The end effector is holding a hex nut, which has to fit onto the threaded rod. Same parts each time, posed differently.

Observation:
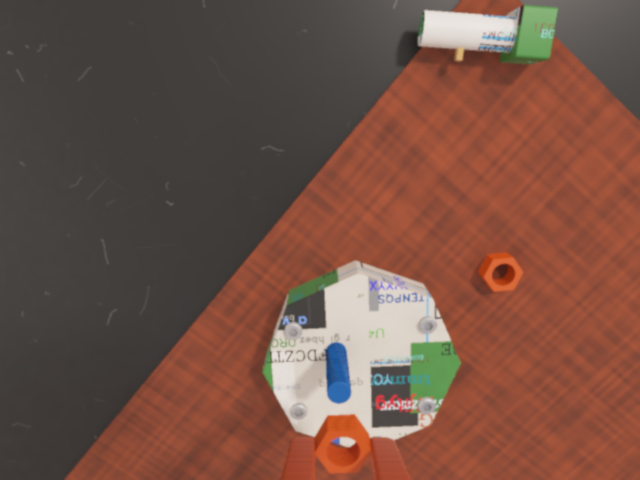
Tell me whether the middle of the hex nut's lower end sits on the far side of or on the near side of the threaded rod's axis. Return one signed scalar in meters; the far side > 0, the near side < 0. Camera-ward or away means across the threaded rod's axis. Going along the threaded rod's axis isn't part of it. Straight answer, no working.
0.0000
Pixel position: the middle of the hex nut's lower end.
[342, 434]
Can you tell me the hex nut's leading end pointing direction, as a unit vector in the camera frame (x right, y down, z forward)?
[0.00, -0.25, 0.97]
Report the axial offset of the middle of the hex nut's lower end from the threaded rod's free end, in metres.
0.0193 m

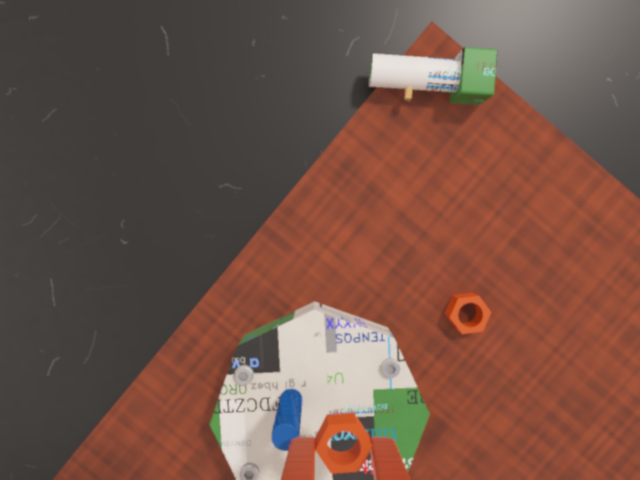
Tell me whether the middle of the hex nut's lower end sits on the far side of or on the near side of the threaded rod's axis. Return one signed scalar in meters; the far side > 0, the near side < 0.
-0.0020
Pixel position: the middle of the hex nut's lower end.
[341, 435]
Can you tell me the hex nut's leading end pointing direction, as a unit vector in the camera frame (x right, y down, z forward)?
[-0.05, -0.04, 1.00]
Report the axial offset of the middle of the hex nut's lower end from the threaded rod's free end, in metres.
0.0019 m

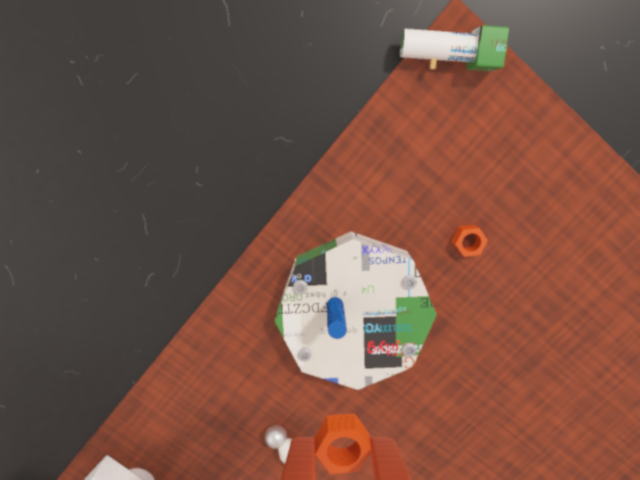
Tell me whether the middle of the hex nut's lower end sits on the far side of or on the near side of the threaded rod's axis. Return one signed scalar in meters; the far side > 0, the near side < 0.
+0.0016
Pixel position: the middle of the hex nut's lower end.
[341, 434]
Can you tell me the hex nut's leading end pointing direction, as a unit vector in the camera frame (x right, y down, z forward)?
[-0.05, -0.25, 0.97]
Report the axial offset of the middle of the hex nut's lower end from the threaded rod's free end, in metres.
0.0598 m
